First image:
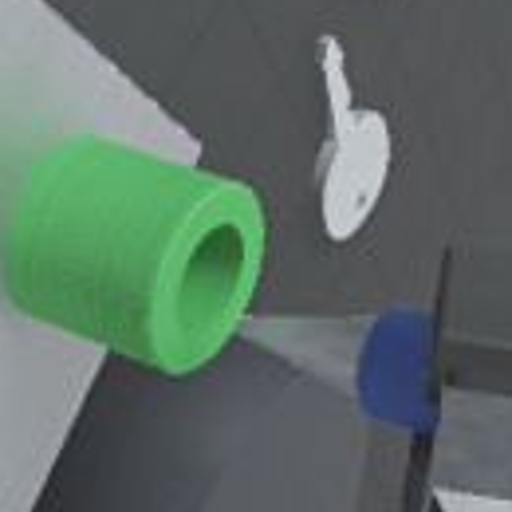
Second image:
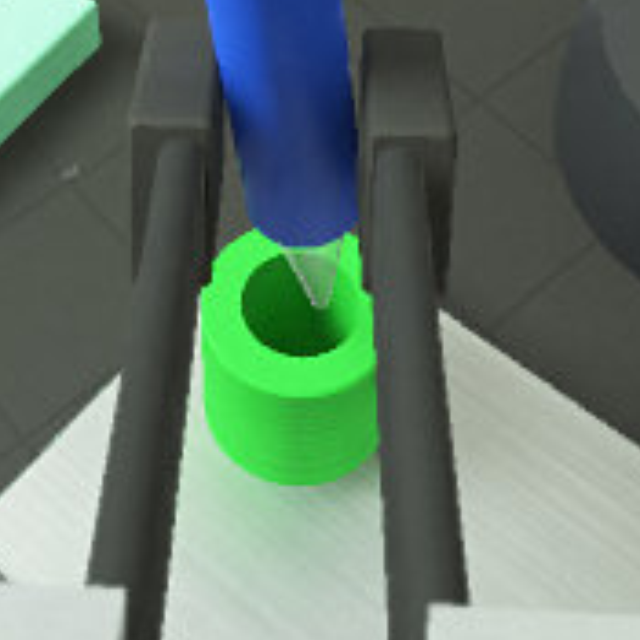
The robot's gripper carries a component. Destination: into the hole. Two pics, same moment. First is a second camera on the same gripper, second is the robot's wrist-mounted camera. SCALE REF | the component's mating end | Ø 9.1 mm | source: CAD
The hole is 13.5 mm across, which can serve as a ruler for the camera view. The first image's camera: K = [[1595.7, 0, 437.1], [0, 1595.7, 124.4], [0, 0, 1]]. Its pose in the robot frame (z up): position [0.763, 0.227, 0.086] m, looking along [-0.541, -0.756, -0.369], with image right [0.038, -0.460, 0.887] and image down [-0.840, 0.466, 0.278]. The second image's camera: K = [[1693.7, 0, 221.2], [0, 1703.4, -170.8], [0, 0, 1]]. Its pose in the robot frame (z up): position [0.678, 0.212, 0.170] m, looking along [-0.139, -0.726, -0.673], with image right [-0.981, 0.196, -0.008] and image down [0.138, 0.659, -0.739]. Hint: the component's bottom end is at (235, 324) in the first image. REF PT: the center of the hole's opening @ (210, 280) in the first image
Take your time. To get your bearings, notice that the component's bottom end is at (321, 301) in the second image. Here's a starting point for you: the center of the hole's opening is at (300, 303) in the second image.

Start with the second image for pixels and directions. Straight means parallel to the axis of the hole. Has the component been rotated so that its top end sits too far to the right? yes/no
no
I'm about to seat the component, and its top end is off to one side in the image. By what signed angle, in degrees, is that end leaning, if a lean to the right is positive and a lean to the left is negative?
-7°
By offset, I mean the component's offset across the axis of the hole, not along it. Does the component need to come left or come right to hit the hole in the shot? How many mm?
Left, 2.3 mm
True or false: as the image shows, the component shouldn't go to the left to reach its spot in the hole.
False
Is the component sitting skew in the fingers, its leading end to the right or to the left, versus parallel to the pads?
right
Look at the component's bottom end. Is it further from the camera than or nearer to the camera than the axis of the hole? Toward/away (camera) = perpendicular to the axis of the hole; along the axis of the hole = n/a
nearer
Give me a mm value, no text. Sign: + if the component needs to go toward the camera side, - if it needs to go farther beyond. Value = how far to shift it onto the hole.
-3.2
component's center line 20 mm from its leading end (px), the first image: (397, 364)
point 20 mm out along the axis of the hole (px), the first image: (365, 338)
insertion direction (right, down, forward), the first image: [-0.89, -0.28, 0.37]
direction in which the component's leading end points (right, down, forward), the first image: [-0.90, -0.16, 0.40]
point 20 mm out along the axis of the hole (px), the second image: (304, 196)
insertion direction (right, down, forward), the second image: [0.01, 0.74, 0.67]
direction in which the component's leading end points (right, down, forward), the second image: [0.13, 0.74, 0.66]
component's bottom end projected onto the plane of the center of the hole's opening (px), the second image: (319, 330)
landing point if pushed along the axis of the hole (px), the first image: (192, 307)
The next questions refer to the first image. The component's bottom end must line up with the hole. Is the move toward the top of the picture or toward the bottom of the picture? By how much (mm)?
up, 3.6 mm
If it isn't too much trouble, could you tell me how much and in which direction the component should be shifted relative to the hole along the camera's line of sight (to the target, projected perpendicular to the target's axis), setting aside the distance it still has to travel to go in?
1.7 mm away from the camera
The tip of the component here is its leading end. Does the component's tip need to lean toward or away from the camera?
It needs to lean toward the camera.
